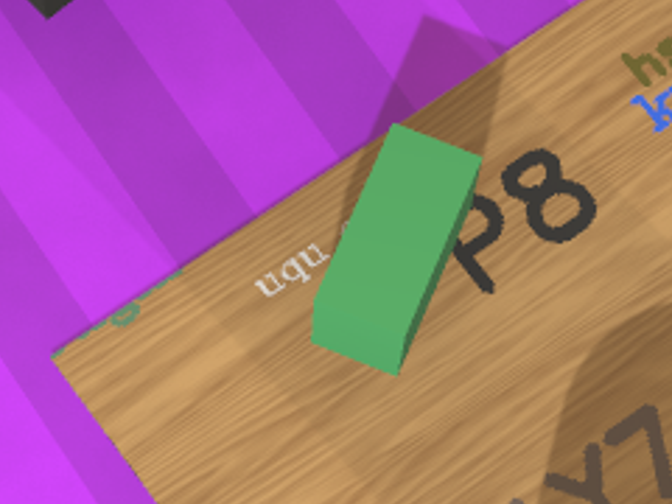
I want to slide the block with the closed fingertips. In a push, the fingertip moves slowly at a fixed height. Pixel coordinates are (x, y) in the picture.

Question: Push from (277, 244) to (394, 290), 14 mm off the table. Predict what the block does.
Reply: It slides, and turns counterclockwise by about 35° (seen from above).
